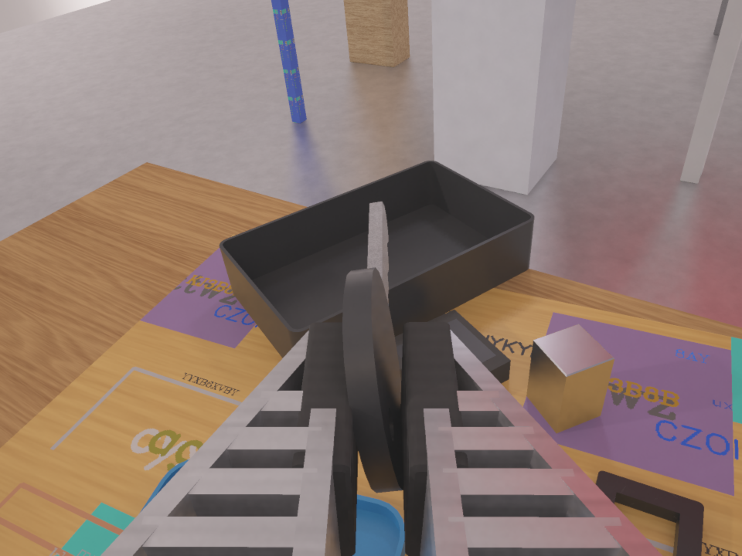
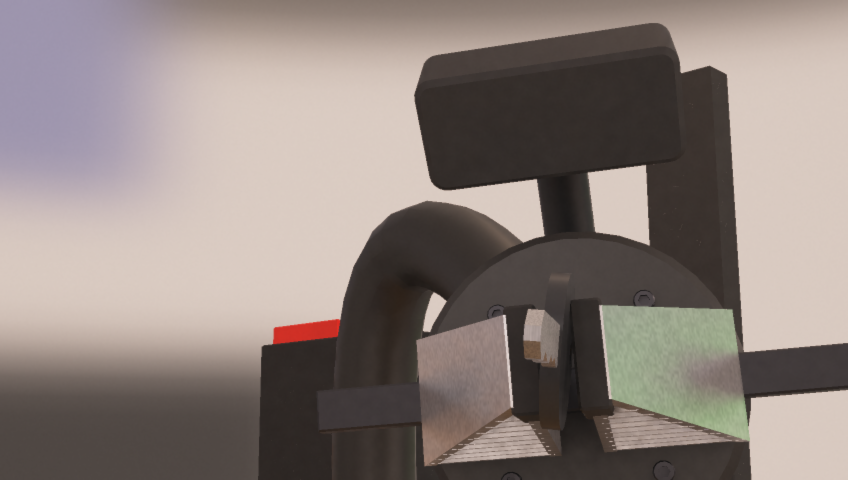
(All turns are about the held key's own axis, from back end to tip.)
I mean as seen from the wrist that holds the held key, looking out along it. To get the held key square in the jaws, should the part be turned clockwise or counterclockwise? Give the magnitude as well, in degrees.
10° clockwise

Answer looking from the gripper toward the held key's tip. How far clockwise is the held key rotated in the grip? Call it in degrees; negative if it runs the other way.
-10

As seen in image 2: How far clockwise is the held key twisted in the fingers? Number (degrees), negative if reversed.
10

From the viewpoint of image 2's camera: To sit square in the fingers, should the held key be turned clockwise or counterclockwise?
Counterclockwise

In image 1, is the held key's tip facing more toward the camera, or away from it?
Away
